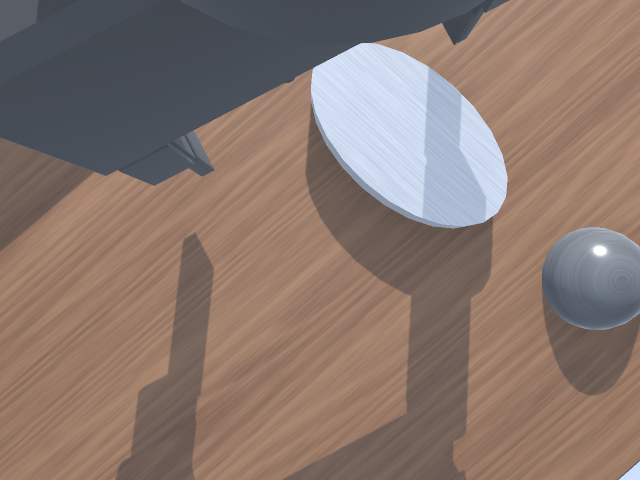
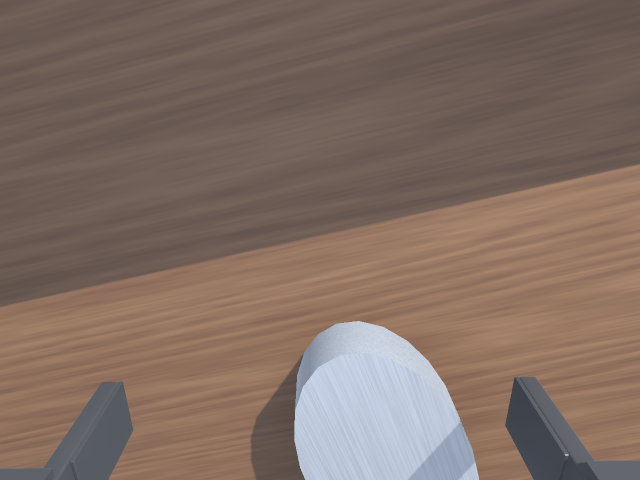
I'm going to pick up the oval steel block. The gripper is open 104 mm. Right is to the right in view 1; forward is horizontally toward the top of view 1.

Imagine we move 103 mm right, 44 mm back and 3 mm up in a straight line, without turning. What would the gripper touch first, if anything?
Nothing
